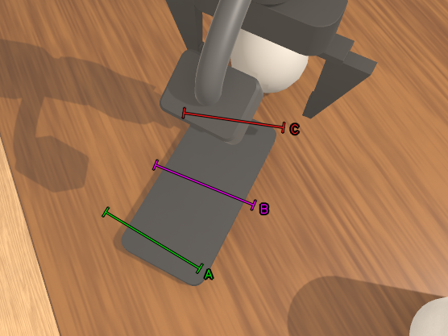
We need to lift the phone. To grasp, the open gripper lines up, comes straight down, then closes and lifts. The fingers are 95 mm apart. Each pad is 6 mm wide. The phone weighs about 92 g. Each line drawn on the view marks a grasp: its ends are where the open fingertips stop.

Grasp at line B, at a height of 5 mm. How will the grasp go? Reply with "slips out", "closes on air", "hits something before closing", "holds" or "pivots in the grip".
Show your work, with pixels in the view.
Open fingertips: [155, 164] and [253, 205]
Way in: clear.
The fingers overlap it by 4 mm from their tips.
Width at the pads: 76 mm
Once gripped, the pads press on it head-on.
Weight: about 92 g
Center of mass: [203, 186], 3 mm horizontally from the middle of where it's gripped
The pads can hold that.
Answer: holds
